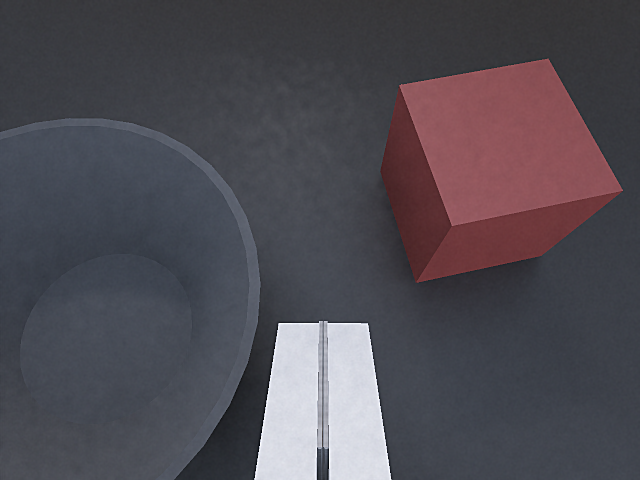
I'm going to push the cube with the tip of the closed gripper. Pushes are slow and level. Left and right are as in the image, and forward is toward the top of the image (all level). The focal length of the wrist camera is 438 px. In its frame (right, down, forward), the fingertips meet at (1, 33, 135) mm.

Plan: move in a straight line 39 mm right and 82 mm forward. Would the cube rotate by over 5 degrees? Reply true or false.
true

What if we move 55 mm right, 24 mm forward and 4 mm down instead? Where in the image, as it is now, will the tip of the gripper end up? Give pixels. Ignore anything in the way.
(485, 276)

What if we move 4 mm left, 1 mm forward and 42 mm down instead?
(313, 360)

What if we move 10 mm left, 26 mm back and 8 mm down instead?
(290, 439)

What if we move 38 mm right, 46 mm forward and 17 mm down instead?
(421, 233)

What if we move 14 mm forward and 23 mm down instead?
(323, 319)

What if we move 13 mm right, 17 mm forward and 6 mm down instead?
(361, 298)

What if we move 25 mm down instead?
(323, 357)

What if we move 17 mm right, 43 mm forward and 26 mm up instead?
(382, 182)
